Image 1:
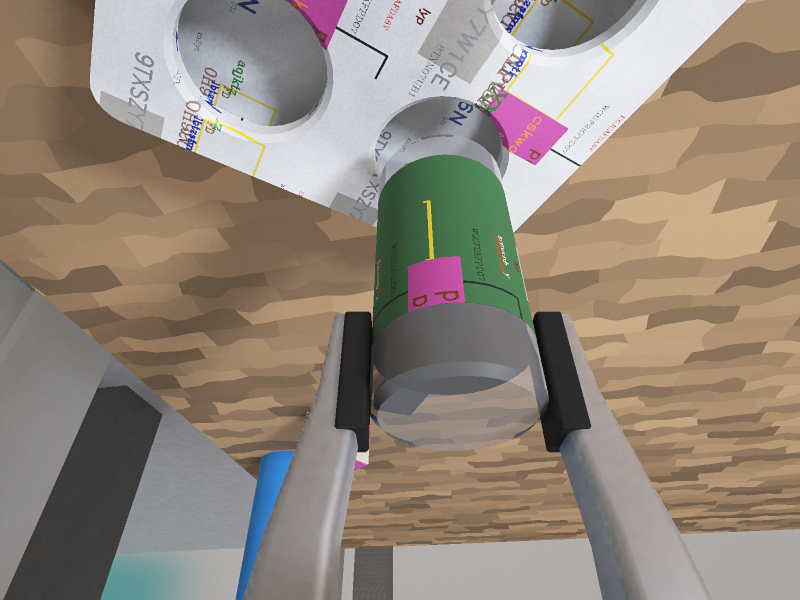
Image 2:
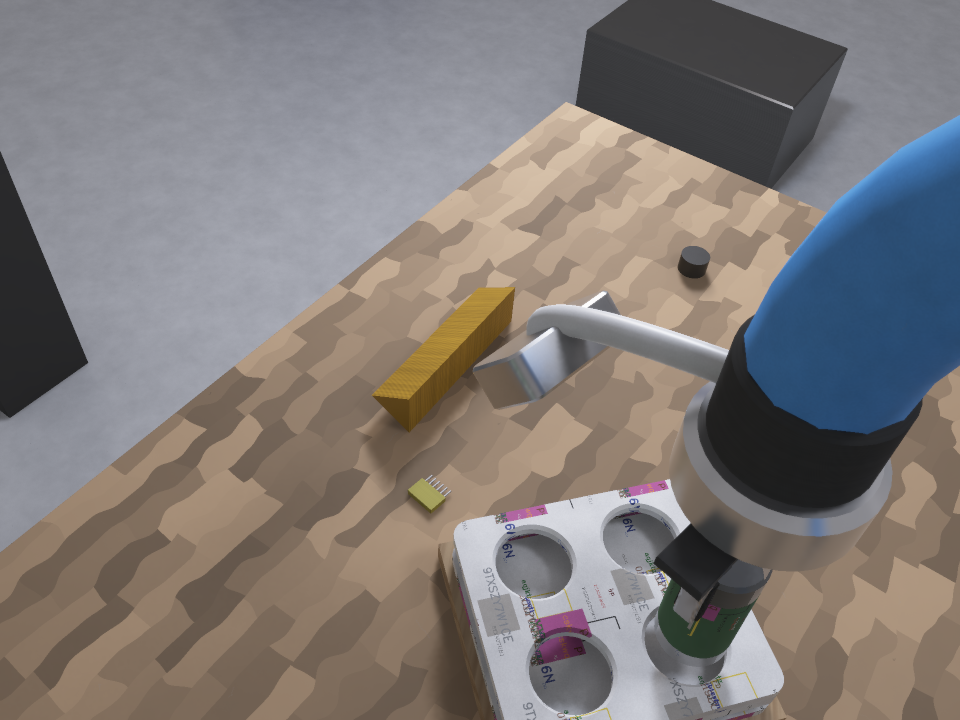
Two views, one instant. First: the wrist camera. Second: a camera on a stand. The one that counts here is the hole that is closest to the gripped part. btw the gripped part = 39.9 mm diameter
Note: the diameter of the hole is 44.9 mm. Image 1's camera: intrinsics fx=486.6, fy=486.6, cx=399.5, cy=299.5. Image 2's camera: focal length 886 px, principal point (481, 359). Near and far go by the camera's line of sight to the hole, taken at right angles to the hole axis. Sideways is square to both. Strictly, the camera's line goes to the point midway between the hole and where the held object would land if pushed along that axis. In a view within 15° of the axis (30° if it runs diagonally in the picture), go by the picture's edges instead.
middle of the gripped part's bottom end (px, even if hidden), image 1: (439, 185)
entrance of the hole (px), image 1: (438, 163)
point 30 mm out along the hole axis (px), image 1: (443, 220)
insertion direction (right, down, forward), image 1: [0.00, -0.77, 0.64]
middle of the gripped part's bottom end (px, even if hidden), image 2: (690, 632)
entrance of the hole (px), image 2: (686, 642)
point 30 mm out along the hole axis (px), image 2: (699, 617)
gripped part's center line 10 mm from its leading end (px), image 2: (695, 623)
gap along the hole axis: 12.9 mm
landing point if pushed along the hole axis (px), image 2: (685, 642)
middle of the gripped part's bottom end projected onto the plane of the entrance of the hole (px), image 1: (437, 162)
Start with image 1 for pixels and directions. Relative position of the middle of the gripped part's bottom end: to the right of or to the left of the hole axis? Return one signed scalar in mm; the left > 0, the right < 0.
0.3
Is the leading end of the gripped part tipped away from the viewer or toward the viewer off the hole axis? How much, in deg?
0°
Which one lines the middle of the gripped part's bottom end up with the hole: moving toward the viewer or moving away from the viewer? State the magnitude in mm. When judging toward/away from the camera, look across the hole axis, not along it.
0.5 mm away
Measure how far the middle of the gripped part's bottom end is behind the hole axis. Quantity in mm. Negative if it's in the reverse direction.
-0.5
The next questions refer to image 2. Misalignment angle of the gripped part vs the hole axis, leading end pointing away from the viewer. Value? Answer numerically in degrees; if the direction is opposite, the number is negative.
0
